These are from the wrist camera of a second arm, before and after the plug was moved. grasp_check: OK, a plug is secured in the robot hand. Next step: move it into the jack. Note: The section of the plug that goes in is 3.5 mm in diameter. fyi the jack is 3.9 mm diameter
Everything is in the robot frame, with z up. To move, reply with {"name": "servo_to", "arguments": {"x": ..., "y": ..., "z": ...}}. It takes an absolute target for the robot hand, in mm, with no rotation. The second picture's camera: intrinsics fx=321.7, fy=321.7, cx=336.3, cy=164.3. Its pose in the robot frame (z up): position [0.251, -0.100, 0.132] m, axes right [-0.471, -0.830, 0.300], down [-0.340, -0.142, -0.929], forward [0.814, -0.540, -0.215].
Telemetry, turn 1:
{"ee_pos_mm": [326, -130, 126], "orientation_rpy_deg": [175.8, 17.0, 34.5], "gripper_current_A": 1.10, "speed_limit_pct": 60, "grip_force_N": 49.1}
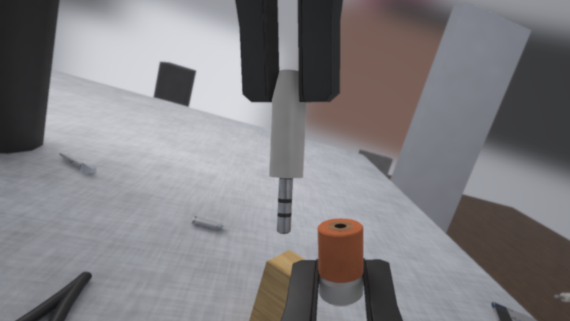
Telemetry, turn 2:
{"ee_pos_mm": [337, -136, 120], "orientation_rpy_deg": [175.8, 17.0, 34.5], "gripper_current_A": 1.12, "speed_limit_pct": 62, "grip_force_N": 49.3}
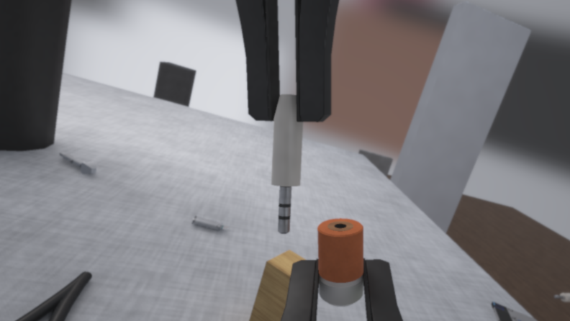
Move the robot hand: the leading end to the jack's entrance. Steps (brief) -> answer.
Now at [337, -136, 120]
Move by [-3, -17, 4]
x: 337 - 3 = 334
y: -136 - 17 = -153
z: 120 + 4 = 124
Answer: {"name": "servo_to", "arguments": {"x": 334, "y": -153, "z": 124}}
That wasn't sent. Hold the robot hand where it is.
{"name": "servo_to", "arguments": {"x": 337, "y": -136, "z": 120}}
